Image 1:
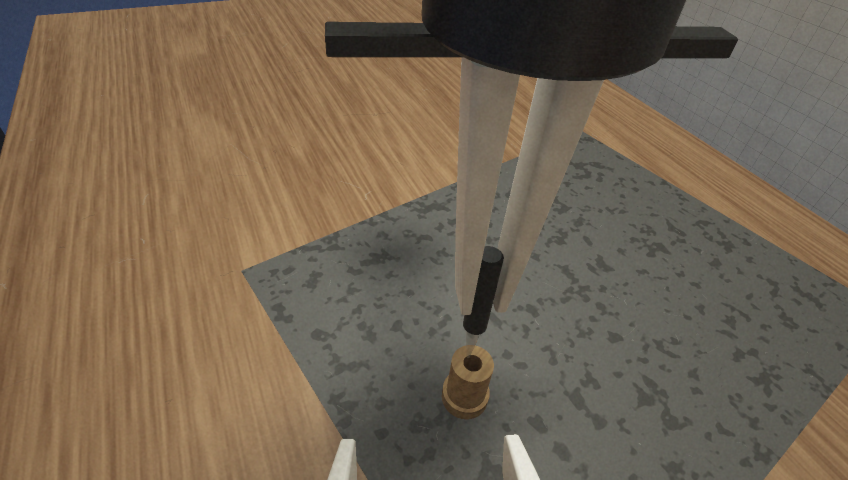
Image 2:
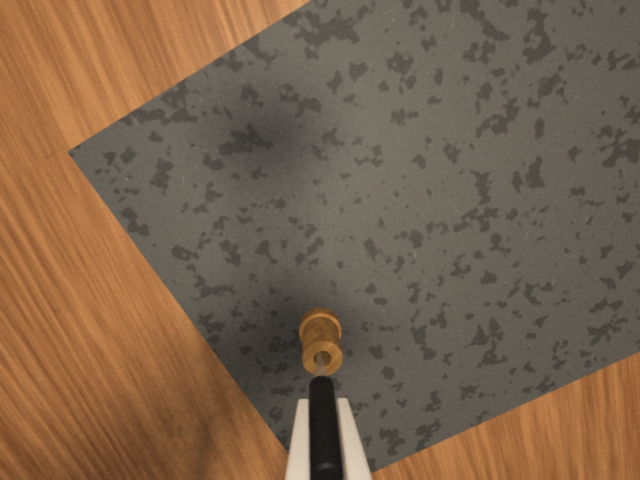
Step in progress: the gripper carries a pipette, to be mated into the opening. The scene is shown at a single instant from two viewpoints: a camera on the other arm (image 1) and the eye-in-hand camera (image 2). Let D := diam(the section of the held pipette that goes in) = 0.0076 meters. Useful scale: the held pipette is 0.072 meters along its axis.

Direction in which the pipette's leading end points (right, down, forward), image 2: [-0.03, -0.29, 0.96]
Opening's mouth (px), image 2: (322, 358)
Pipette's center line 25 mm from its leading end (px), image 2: (321, 384)
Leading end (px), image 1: (468, 356)
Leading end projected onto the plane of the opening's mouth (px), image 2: (319, 352)
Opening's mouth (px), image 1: (472, 363)
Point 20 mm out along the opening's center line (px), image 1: (478, 339)
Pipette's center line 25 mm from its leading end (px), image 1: (474, 326)
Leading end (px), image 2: (319, 352)
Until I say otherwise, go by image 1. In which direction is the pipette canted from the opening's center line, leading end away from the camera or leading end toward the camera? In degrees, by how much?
0°
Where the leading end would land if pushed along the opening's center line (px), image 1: (468, 356)
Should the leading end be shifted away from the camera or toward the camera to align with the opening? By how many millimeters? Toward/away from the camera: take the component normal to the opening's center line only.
Toward, 2.7 mm
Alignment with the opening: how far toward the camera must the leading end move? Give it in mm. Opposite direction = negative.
+2.7
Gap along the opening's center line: 0.2 mm
